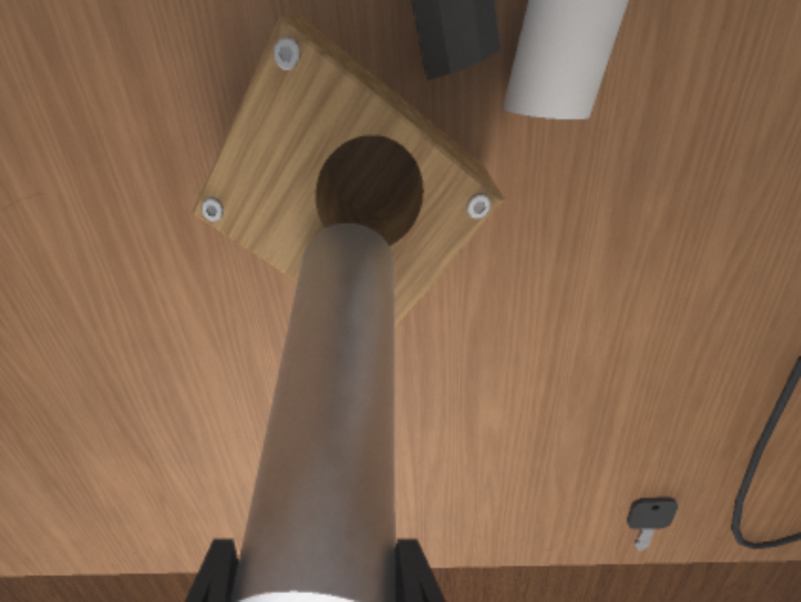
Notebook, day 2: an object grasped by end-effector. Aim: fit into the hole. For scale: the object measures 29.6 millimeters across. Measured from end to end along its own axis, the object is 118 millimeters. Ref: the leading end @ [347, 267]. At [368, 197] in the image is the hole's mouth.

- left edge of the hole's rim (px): [315, 192]
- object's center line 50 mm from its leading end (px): [337, 371]
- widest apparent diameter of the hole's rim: 117 px
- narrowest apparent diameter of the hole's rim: 107 px
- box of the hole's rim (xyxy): [315, 135, 423, 251]
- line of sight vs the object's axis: 31°
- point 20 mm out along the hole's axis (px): [367, 217]
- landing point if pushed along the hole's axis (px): [348, 261]
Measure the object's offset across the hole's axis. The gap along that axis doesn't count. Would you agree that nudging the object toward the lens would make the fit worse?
No
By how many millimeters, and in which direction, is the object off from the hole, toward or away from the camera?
20 mm away from the camera
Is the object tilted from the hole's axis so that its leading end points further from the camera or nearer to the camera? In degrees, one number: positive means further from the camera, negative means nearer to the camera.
-10
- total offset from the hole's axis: 21 mm
